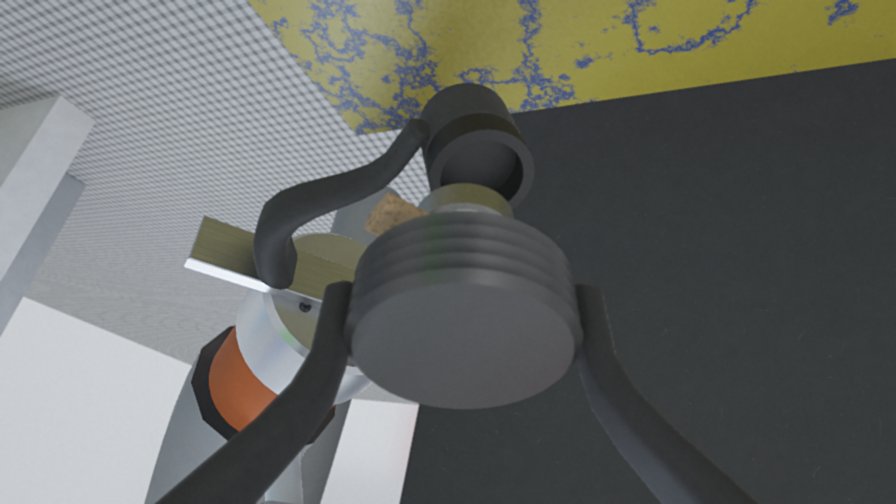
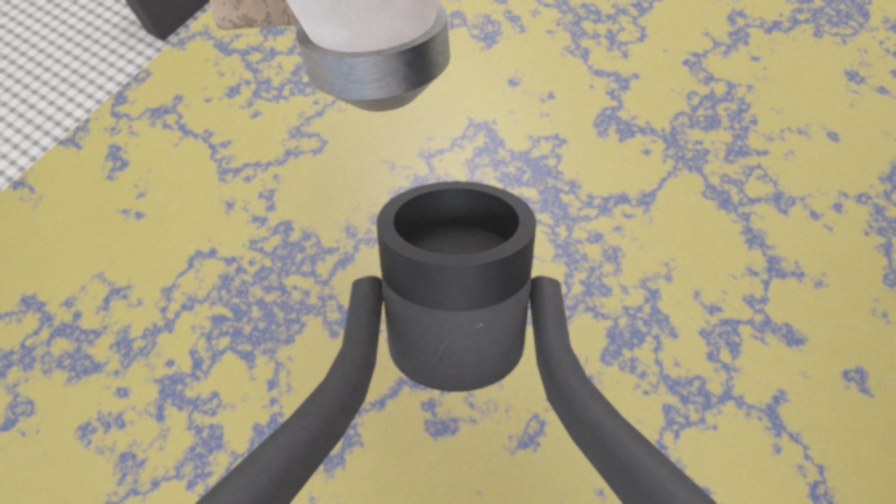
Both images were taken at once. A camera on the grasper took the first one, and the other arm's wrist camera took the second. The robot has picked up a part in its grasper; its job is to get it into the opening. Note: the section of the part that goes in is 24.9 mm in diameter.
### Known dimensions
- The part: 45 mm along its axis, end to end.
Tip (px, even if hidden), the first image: [464, 206]
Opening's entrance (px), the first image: [482, 178]
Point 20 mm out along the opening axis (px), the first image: [495, 216]
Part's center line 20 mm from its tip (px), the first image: [463, 263]
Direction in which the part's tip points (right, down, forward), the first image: [0.02, -0.72, 0.70]
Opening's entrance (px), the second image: [456, 218]
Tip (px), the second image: [385, 92]
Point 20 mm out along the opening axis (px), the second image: [456, 126]
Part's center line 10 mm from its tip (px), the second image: [375, 39]
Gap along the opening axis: 25.8 mm
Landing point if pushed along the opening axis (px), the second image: [394, 214]
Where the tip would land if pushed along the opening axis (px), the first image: [449, 156]

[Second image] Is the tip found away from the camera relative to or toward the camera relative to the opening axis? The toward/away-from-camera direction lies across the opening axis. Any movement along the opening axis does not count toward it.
Away

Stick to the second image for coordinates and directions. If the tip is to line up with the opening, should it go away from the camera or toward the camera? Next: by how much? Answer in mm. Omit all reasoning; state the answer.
2.5 mm toward

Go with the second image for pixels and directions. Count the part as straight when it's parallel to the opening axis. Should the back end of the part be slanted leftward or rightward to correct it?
It should be slanted rightward.

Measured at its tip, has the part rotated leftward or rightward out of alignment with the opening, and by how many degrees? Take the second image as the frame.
Rightward, 5°

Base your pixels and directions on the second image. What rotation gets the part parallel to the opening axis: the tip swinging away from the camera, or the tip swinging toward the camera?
Toward

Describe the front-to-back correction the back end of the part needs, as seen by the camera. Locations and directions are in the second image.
Leaning away from the camera

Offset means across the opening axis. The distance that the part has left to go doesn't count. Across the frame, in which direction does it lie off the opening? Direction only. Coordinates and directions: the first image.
left

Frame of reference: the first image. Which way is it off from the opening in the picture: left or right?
Left

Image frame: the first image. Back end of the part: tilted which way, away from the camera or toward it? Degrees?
Away from the camera, 4°

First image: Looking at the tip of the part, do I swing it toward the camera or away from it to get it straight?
Away
